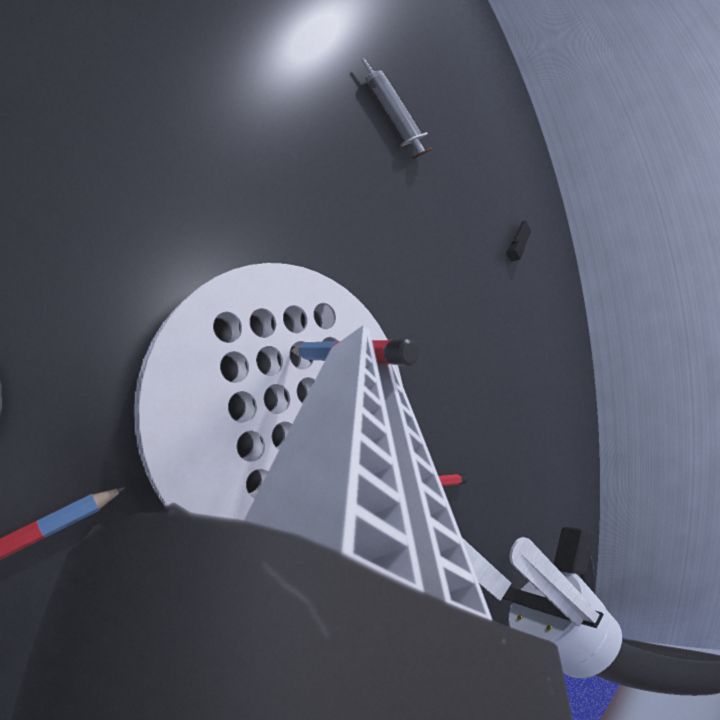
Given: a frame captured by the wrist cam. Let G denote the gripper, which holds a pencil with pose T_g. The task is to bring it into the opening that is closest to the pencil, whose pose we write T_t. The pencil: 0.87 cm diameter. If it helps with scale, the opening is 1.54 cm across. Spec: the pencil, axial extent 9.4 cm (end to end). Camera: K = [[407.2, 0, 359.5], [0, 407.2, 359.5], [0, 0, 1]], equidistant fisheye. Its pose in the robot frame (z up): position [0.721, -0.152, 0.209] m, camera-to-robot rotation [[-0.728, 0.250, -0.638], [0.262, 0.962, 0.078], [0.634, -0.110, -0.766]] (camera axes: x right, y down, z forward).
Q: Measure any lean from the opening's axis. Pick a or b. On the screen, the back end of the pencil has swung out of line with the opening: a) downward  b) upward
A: a
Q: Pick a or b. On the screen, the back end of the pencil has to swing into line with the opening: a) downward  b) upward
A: b
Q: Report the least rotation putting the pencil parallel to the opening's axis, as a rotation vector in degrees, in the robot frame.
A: [6, -8, 0]
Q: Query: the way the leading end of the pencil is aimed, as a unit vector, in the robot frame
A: [-0.13, -0.10, -0.99]
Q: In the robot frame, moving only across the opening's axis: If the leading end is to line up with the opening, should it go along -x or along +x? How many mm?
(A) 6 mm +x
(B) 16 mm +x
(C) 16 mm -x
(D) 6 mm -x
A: D
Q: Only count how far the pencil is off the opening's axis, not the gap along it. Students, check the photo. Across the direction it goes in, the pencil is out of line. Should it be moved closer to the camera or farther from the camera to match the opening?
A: Farther
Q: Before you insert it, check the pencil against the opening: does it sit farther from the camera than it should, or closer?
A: Closer
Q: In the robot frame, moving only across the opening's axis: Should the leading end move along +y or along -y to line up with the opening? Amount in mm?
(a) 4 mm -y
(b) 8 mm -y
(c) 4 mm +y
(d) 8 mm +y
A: c
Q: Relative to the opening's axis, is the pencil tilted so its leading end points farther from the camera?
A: Yes
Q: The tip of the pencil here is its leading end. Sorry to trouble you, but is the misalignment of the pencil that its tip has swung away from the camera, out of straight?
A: Yes
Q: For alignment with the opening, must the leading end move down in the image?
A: Yes
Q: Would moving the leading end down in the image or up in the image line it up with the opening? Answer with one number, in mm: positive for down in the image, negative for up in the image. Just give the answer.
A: +4
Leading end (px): [291, 350]
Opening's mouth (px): [302, 355]
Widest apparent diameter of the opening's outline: 29 px
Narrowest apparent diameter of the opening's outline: 24 px
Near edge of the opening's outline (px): [289, 358]
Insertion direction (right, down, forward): [-0.63, 0.11, 0.77]
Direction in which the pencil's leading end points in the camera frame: [-0.56, -0.03, 0.83]
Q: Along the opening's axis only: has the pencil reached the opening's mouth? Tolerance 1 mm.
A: Yes
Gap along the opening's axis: 0 mm
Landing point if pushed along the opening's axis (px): [291, 350]
